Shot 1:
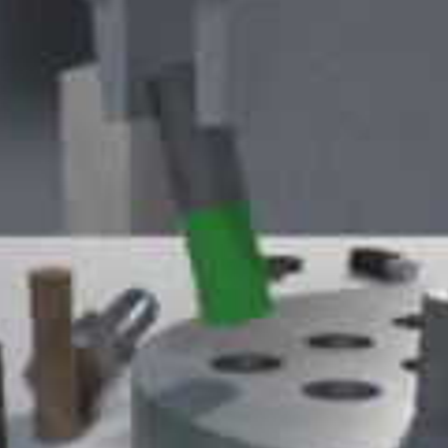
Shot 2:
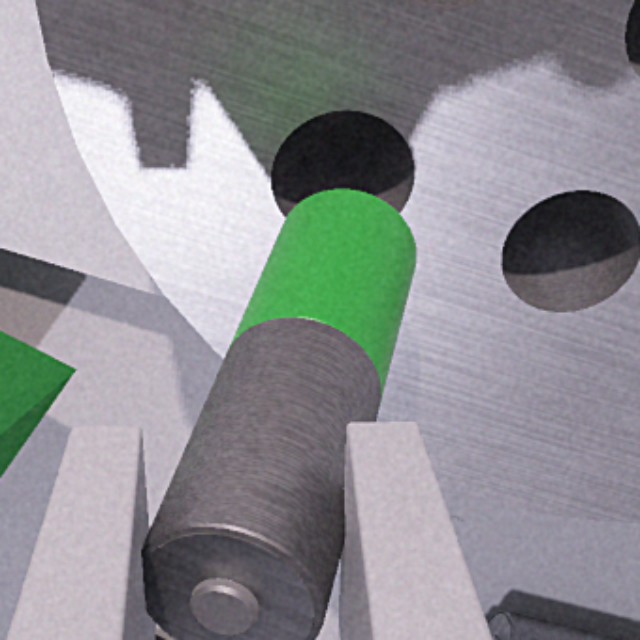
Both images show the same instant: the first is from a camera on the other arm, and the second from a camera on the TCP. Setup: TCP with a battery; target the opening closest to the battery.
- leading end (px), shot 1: [239, 319]
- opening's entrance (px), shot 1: [246, 363]
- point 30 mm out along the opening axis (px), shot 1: [249, 218]
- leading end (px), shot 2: [347, 250]
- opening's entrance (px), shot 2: [342, 178]
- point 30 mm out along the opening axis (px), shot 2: [367, 328]
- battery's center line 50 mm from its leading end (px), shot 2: [226, 600]
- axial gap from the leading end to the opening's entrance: 10 mm
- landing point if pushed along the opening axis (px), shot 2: [340, 205]
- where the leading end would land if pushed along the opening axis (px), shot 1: [238, 367]
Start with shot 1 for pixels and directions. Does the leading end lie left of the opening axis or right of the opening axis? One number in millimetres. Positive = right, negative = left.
-2
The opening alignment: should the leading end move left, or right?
right
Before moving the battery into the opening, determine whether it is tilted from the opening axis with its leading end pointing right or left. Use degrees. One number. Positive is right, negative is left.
13.6
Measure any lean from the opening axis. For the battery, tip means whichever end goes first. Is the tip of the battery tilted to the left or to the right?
The tip is tilted to the right.
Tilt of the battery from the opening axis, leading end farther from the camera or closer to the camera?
closer
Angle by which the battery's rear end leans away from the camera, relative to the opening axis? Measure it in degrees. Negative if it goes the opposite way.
4.7
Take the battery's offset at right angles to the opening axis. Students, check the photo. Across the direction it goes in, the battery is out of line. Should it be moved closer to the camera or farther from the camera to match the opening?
Farther
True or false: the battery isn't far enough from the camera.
True
